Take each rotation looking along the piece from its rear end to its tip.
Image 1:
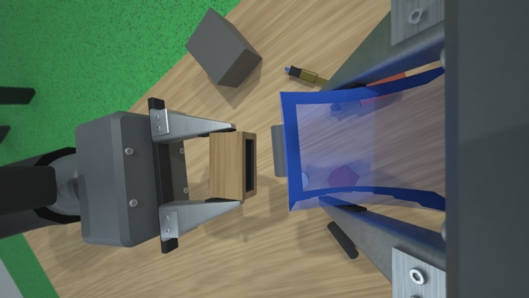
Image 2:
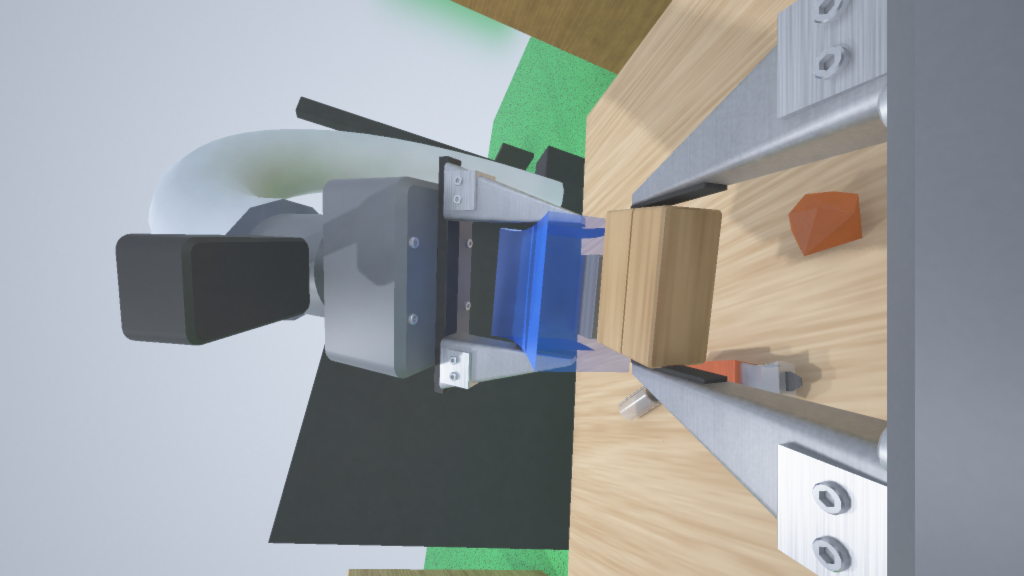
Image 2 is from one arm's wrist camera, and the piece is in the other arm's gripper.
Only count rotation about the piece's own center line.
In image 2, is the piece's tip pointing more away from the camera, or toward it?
Toward
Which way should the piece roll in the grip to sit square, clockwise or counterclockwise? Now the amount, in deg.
3° clockwise
